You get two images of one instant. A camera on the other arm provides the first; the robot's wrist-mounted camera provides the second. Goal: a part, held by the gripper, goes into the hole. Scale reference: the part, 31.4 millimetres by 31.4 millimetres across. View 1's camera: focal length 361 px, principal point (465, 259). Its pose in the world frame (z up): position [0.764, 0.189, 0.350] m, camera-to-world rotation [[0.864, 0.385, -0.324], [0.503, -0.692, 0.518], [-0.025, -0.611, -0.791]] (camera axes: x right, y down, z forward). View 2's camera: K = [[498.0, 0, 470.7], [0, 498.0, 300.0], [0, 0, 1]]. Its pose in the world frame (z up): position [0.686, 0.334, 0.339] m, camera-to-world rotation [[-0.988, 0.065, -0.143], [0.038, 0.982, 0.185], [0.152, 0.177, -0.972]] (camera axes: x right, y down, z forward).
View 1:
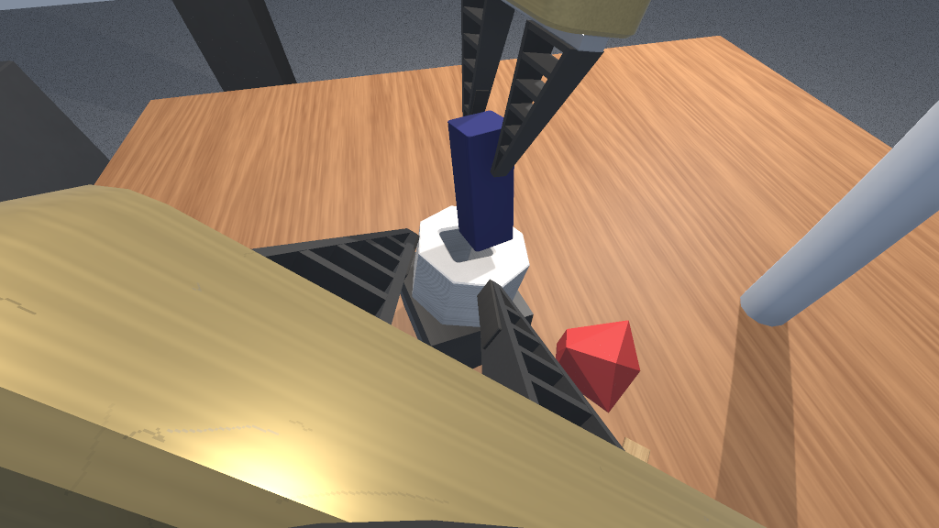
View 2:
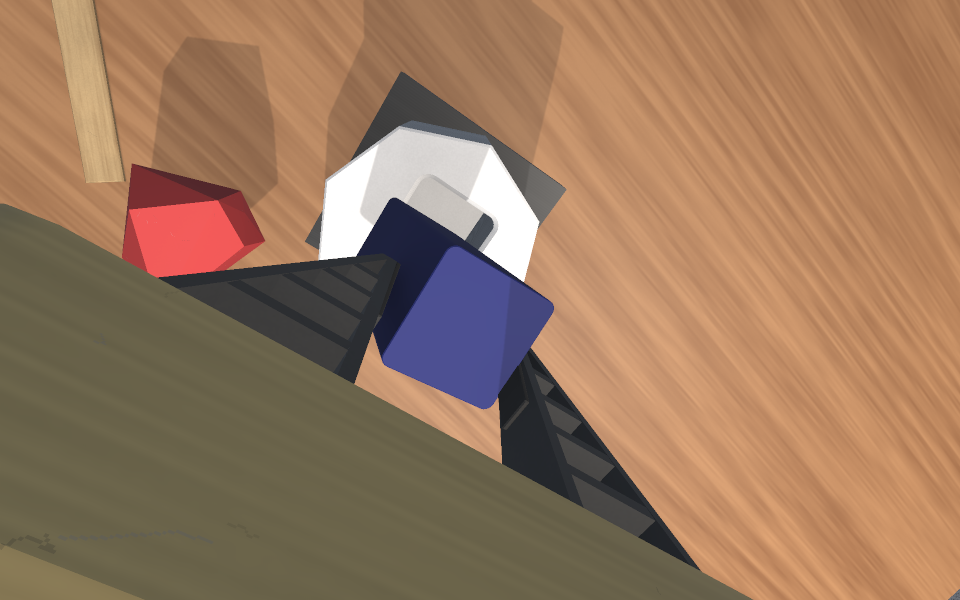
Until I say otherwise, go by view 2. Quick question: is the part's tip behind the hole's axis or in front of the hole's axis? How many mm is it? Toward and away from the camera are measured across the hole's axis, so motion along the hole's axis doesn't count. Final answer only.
behind, 6.5 mm
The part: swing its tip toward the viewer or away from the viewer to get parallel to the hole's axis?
toward
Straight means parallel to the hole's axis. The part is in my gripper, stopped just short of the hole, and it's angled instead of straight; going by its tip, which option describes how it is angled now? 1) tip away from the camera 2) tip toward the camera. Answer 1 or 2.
1
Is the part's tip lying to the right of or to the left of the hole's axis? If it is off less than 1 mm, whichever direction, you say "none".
left
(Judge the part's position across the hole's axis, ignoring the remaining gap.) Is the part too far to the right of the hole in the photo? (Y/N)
N
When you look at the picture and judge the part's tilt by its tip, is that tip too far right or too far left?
The tip is too far left.
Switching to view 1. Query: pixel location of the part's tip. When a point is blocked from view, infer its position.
(485, 234)
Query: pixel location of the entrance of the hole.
(466, 241)
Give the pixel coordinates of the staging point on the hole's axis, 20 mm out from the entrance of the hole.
(471, 222)
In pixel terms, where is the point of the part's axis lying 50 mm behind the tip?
(482, 174)
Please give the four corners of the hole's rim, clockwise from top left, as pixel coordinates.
(437, 230), (476, 224), (495, 253), (455, 261)
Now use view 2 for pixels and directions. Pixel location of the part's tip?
(406, 251)
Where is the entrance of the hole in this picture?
(438, 234)
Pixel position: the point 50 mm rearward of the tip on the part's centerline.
(436, 289)
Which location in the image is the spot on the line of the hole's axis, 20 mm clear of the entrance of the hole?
(436, 248)
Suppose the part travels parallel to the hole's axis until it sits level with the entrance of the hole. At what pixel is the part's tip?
(409, 242)
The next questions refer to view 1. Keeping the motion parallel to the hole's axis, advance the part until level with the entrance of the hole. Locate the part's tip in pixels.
(481, 247)
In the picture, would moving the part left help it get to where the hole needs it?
Yes
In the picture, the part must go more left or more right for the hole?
More left
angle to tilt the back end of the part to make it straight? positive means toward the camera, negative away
+2°
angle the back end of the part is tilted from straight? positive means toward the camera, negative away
-2°
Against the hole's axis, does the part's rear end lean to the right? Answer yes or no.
no
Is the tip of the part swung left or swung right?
It's swung right.
